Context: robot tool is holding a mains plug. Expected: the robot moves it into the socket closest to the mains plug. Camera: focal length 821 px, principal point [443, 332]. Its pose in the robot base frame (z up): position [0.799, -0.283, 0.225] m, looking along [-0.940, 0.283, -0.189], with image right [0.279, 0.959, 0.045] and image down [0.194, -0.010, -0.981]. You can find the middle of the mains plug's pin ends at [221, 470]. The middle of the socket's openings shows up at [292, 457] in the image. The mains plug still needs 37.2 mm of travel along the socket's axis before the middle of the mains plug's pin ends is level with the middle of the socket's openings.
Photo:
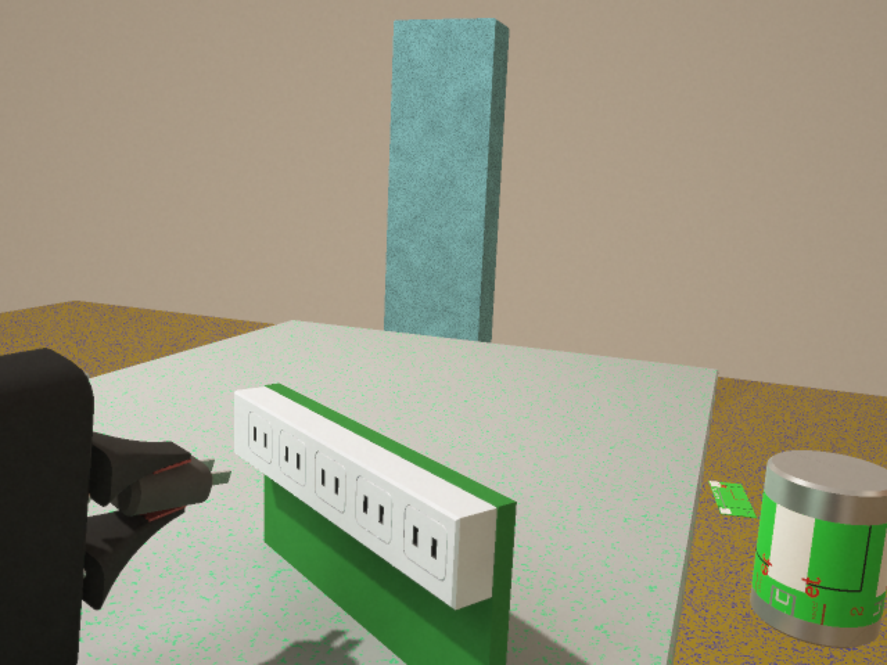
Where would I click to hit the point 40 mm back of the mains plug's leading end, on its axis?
[150, 480]
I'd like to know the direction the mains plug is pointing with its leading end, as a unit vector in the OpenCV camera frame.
[0.56, 0.02, 0.83]
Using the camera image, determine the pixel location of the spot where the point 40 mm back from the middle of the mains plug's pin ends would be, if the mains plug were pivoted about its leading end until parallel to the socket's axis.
[136, 486]
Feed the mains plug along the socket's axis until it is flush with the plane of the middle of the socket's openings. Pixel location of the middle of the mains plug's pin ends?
[291, 457]
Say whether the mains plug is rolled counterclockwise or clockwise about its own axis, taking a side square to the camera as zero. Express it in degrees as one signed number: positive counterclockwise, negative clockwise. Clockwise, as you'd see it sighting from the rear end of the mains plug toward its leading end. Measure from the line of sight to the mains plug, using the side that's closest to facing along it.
-32
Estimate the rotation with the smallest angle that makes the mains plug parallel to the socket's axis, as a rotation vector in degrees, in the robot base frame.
[8, 3, -18]
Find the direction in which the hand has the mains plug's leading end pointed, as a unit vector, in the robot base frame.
[-0.62, 0.77, -0.15]
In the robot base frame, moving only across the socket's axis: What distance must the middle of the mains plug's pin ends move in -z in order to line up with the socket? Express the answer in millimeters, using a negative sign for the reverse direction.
0
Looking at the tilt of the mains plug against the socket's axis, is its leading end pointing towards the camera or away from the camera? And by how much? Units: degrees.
away, 20 degrees
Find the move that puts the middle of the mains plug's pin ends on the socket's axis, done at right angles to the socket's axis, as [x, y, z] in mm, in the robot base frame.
[1.3, 0.5, 0.1]
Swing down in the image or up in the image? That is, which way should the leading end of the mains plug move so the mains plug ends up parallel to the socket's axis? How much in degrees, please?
up, 2 degrees
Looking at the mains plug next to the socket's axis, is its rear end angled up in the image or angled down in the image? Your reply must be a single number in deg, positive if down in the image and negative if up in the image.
-2
